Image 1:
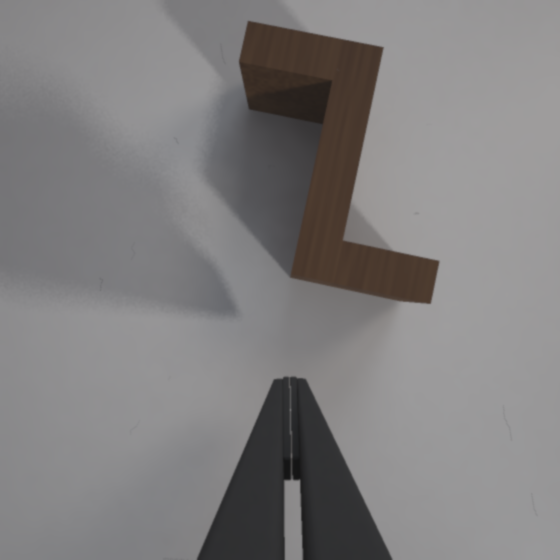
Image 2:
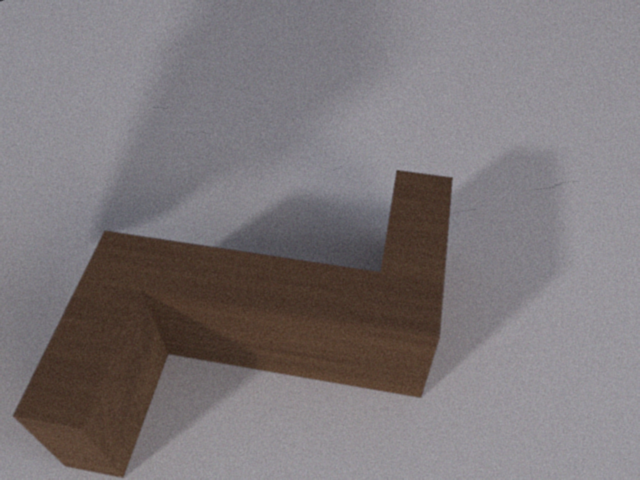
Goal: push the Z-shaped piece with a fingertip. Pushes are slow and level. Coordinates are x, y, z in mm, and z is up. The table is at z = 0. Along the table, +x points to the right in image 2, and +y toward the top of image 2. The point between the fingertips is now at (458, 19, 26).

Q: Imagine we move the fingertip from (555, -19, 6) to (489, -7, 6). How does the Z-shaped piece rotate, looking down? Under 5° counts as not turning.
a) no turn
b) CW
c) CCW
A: b
